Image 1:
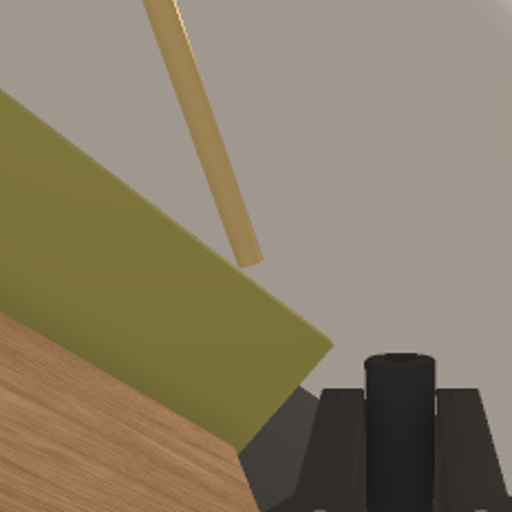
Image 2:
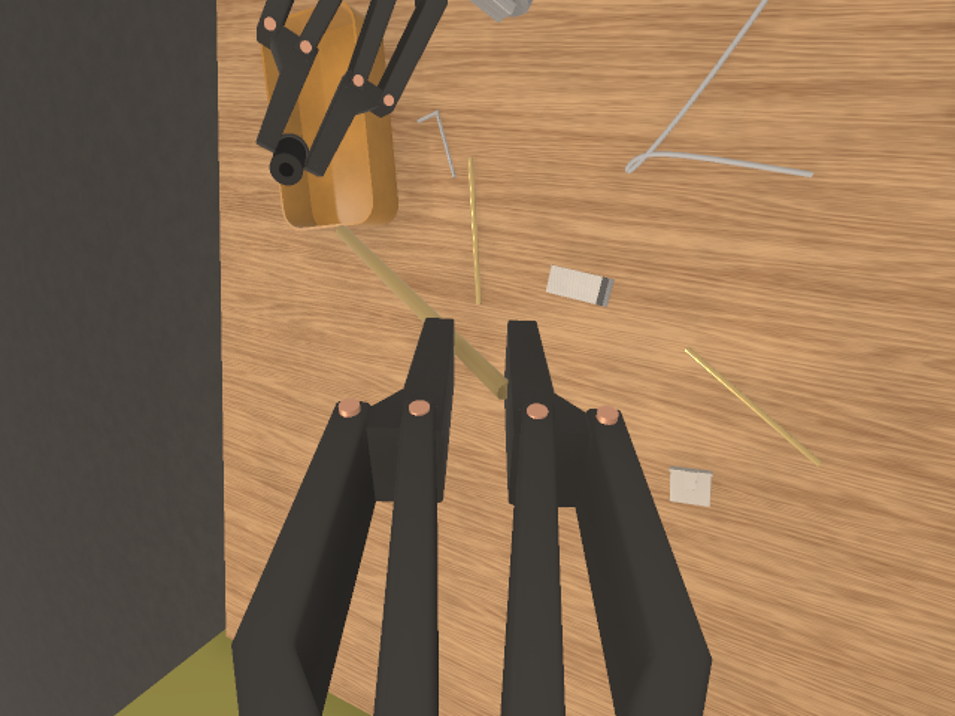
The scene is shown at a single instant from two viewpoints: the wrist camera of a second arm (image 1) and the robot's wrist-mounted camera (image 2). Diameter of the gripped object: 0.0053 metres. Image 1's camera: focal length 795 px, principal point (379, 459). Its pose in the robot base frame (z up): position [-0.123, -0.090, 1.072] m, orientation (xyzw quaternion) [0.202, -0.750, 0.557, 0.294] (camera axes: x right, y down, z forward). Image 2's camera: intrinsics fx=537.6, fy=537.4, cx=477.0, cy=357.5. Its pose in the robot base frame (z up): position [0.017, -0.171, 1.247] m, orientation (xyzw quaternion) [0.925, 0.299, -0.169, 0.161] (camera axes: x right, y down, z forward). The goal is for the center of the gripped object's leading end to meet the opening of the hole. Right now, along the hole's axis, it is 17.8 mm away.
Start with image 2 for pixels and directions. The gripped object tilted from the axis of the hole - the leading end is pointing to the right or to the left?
left
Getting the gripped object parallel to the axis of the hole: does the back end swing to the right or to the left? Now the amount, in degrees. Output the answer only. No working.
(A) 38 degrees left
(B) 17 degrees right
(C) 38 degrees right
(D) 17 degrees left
D
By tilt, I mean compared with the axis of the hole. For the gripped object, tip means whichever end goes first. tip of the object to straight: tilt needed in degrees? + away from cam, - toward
-5°
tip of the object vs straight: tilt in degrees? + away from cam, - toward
+5°
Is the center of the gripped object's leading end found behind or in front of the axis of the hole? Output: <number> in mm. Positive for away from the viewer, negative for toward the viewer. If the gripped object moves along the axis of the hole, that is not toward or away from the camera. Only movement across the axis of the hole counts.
+16.7
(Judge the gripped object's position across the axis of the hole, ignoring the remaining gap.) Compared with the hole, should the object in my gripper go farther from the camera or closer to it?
It should go closer to the camera.
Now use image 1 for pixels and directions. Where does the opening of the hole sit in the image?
(400, 358)
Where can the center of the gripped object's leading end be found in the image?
(251, 263)
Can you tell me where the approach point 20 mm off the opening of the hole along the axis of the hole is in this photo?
(399, 252)
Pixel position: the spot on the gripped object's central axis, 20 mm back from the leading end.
(214, 159)
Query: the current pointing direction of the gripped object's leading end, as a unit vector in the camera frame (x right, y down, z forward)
[0.27, 0.86, 0.44]
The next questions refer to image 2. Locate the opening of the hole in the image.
(286, 169)
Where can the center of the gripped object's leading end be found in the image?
(341, 230)
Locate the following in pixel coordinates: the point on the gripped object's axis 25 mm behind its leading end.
(361, 250)
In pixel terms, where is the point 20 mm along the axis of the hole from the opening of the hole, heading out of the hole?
(282, 183)
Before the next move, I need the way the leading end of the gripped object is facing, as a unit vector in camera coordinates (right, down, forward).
[-0.50, -0.49, 0.71]
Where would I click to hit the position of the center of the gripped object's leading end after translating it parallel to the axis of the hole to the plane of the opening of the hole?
(341, 217)
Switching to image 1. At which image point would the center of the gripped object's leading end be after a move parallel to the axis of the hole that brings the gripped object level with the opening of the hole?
(256, 352)
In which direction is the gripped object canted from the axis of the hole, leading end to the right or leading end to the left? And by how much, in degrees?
16 degrees right
